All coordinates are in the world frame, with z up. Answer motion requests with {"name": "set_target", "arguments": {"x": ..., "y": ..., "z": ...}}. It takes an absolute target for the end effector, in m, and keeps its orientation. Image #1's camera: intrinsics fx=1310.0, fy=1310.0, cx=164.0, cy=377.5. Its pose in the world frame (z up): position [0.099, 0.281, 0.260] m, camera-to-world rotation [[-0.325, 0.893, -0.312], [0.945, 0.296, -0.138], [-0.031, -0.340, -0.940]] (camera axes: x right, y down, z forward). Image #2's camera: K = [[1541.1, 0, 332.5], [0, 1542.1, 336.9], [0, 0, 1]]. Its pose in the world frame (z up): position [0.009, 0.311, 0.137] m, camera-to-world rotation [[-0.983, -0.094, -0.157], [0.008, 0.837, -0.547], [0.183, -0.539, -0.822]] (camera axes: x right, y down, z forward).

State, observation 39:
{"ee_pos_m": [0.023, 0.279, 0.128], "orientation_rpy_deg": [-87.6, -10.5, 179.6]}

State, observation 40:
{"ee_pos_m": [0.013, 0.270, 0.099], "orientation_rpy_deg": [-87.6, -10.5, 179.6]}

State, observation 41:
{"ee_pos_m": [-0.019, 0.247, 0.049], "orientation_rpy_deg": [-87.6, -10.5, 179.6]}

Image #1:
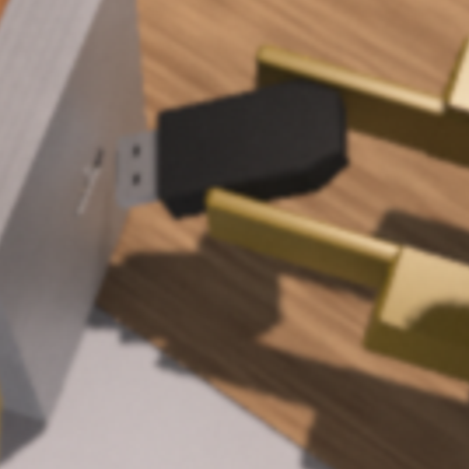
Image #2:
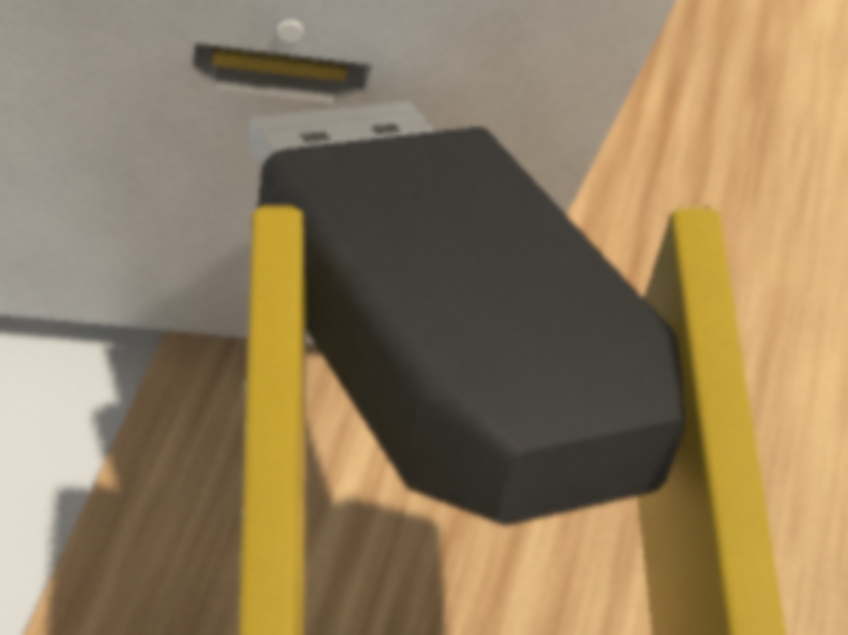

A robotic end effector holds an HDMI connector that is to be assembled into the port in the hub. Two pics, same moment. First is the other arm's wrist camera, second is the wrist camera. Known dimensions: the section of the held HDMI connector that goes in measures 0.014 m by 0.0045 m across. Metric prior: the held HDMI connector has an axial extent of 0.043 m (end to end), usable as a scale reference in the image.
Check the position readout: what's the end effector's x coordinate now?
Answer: -0.019
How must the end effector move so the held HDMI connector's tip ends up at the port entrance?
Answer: {"name": "set_target", "arguments": {"x": -0.015, "y": 0.242, "z": 0.050}}
